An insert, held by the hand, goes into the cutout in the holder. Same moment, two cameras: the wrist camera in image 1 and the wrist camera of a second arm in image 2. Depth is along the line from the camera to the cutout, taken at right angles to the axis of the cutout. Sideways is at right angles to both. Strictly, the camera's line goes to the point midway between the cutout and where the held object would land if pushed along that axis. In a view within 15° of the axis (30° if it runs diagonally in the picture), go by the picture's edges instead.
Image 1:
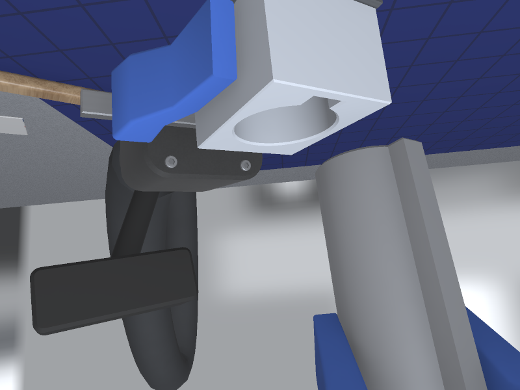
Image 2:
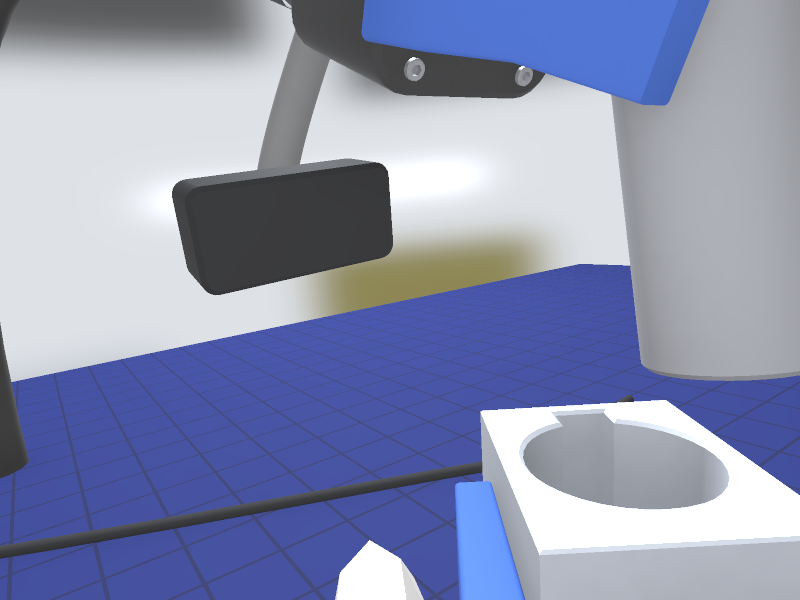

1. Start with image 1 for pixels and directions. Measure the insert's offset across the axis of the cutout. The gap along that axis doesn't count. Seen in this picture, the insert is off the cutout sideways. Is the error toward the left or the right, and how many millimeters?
Toward the right, 20 mm
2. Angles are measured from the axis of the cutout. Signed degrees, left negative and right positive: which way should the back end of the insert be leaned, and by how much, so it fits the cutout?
-2°
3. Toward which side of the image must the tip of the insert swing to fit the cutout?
Right
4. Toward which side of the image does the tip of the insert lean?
Left
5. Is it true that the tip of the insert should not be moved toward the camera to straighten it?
No
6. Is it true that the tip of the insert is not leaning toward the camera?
Yes
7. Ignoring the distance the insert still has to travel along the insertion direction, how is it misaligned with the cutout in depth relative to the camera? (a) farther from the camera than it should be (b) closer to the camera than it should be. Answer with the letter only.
a
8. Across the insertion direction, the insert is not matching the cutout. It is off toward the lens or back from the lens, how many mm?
Back from the lens, 9 mm.
